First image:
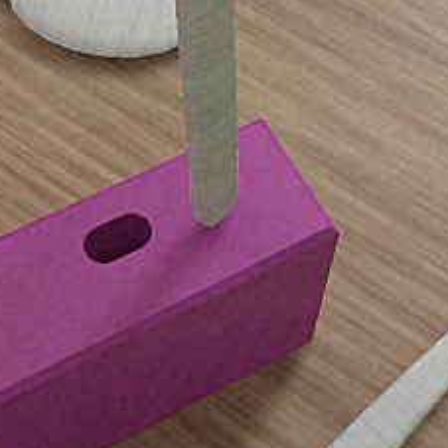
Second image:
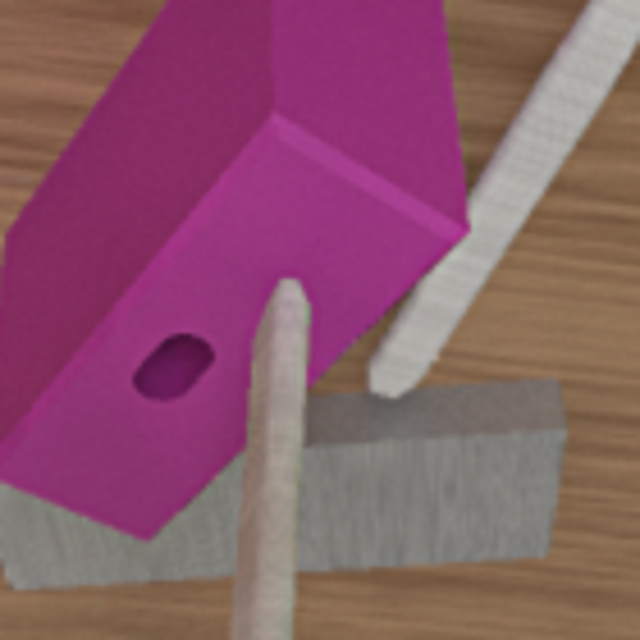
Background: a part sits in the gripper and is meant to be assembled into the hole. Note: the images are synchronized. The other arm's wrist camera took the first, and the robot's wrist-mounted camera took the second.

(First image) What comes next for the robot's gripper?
Swing the part's rear end 4 degrees right, pivoting on its leading end. Turn it 14 degrees clockwise, as seen from its rear end. Shift the part 15 mm left and 4 mm to the near side. Then slide it straight in.
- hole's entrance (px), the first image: (117, 237)
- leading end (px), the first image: (216, 214)
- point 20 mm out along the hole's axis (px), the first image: (115, 169)
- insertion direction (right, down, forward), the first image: [-0.05, 0.62, 0.78]
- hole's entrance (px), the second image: (173, 368)
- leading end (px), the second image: (283, 296)
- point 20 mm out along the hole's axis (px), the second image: (169, 516)
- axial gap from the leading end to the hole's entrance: 0 mm
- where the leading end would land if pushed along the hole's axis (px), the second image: (283, 294)
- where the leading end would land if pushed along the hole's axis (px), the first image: (216, 215)
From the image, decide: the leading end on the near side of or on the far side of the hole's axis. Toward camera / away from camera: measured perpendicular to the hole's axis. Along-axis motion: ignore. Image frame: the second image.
near side
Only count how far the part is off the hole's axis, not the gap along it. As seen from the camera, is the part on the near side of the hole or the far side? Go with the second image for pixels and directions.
near
